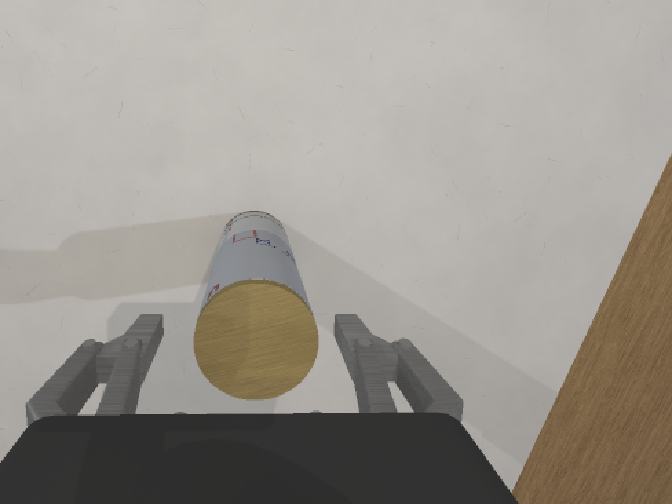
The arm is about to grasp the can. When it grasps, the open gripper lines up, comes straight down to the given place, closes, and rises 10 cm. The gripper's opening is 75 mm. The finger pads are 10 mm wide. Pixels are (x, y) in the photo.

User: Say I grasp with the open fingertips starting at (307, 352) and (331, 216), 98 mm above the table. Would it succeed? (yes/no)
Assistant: no
